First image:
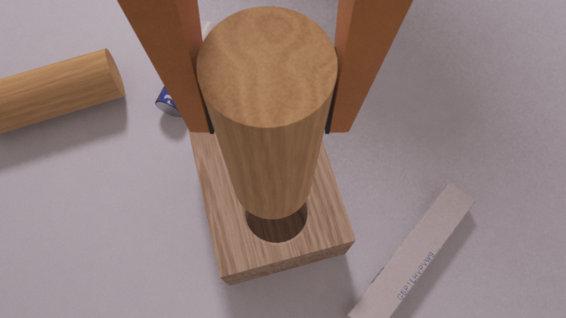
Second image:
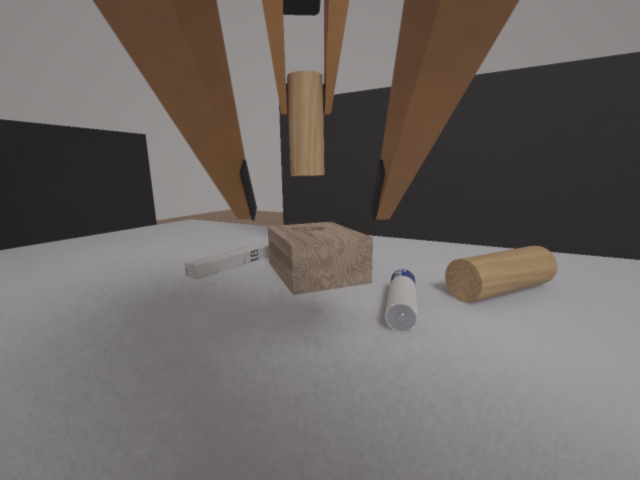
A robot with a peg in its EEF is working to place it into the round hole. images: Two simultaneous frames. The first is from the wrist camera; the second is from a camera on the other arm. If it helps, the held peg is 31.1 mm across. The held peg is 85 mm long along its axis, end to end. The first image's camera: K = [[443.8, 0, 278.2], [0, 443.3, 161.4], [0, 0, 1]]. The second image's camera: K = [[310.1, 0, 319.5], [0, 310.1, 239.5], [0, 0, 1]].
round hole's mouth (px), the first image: (276, 210)
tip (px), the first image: (272, 181)
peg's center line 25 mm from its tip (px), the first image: (271, 159)
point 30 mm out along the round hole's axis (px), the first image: (275, 193)
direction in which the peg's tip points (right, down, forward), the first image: [0.00, 0.35, 0.94]
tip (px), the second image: (307, 175)
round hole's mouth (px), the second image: (307, 227)
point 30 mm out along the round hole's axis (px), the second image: (307, 196)
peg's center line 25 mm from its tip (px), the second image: (306, 147)
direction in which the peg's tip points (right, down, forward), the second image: [0.02, 0.98, 0.20]
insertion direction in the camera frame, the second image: [0.01, 0.98, 0.21]
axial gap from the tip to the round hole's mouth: 49.2 mm
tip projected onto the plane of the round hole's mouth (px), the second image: (308, 227)
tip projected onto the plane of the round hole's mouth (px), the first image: (274, 212)
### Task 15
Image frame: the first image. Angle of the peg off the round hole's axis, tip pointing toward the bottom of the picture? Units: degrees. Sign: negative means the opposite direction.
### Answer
-1
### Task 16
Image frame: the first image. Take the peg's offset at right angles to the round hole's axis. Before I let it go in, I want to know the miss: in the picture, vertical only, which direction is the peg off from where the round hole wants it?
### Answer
Down
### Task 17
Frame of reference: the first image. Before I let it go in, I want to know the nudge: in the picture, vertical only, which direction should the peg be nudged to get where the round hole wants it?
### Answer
Up
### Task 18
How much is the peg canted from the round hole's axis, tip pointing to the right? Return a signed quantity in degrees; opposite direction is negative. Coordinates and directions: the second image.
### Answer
1
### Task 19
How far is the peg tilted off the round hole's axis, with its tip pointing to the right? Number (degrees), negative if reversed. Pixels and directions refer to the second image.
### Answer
1
